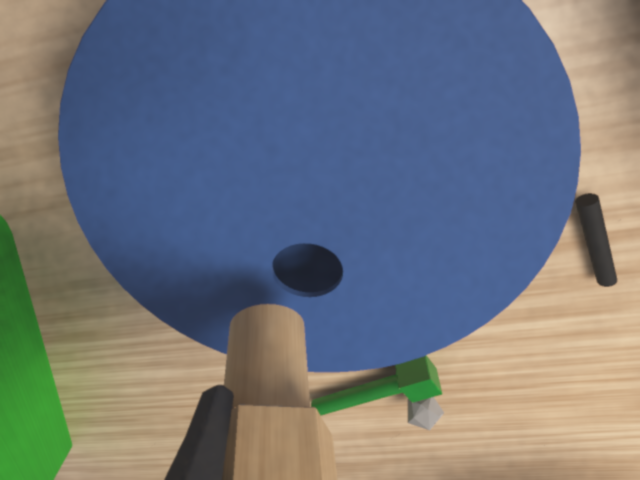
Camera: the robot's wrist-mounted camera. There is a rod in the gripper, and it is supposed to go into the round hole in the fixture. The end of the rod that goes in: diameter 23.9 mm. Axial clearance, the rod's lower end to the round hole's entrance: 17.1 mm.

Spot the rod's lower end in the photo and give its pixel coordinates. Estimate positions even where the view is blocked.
(267, 327)

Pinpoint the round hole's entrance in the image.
(307, 271)

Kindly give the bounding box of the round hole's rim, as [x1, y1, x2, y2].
[271, 243, 343, 297]

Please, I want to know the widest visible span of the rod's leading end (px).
74

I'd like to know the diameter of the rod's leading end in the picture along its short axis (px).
43

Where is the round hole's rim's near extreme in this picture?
(312, 243)

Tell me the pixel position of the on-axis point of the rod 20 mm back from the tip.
(266, 386)

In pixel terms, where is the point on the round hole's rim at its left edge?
(271, 266)

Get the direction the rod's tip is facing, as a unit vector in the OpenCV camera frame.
[-0.08, -0.66, 0.74]

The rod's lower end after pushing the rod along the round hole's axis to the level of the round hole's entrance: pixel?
(275, 290)

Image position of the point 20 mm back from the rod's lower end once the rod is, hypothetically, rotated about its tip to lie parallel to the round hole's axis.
(255, 383)

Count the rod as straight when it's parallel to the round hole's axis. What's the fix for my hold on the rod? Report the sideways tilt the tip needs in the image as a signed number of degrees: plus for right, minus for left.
9°

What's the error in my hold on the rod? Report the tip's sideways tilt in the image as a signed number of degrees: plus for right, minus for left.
-9°

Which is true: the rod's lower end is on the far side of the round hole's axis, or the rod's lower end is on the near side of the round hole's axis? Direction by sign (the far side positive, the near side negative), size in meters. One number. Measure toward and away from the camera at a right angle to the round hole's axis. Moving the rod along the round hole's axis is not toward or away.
0.0112

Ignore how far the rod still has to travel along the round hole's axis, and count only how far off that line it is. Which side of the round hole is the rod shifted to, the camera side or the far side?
The far side, 11.2 mm.

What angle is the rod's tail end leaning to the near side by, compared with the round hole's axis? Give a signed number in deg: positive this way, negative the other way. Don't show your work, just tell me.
-4

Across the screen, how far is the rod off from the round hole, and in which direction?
10.1 mm to the left
